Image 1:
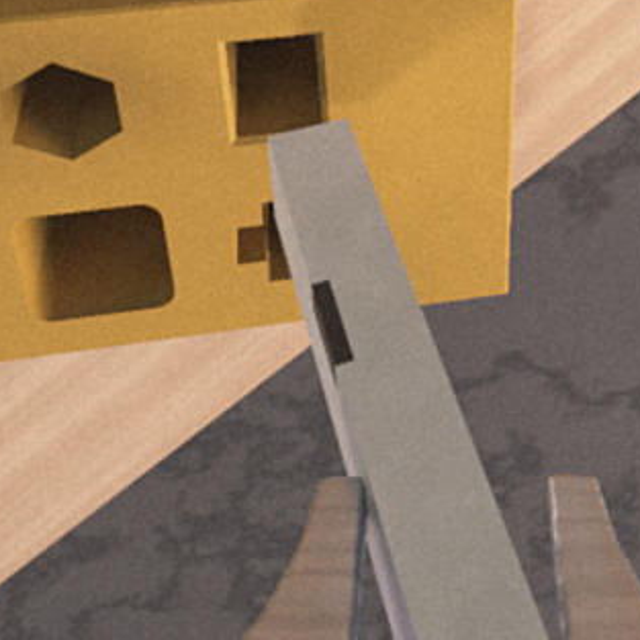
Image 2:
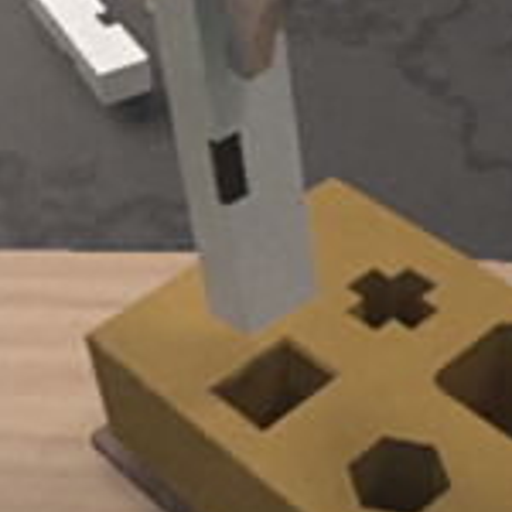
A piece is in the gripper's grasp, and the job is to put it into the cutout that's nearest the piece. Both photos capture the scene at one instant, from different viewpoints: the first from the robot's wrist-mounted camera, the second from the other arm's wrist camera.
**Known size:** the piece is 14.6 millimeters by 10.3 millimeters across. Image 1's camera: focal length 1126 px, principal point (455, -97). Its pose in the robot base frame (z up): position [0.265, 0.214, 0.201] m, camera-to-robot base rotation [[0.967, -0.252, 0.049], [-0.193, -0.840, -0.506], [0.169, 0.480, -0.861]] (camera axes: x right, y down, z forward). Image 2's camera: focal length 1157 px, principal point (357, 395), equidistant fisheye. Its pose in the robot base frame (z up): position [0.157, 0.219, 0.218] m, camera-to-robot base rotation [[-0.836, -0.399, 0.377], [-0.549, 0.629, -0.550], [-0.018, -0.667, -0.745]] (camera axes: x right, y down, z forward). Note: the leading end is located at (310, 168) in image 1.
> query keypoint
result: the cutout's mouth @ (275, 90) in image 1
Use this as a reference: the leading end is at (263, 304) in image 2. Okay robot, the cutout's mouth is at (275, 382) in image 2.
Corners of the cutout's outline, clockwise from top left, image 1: (224, 45), (316, 36), (323, 132), (236, 141)

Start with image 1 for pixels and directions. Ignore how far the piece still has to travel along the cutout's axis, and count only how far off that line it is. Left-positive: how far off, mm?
-4.0 mm

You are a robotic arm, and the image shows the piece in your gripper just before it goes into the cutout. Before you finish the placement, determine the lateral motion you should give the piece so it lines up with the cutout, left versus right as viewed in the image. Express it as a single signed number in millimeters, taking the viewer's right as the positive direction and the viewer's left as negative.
-4.0 mm

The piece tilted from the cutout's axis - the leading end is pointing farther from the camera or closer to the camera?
Closer

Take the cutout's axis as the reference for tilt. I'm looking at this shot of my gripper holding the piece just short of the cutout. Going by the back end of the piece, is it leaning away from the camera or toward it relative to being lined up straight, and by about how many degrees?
Away from the camera, 4°
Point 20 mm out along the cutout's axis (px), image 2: (266, 296)
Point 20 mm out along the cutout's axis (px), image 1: (280, 191)
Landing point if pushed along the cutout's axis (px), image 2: (269, 363)
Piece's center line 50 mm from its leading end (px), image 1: (434, 542)

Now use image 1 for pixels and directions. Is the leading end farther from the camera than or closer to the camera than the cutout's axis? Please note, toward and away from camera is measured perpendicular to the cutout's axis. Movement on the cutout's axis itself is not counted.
Farther

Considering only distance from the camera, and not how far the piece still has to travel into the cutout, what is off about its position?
It is too far from the camera
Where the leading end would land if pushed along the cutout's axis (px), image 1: (305, 100)
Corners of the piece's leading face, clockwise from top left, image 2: (209, 314), (276, 274), (318, 295), (250, 336)
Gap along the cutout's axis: 14.0 mm
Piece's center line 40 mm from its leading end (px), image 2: (227, 76)
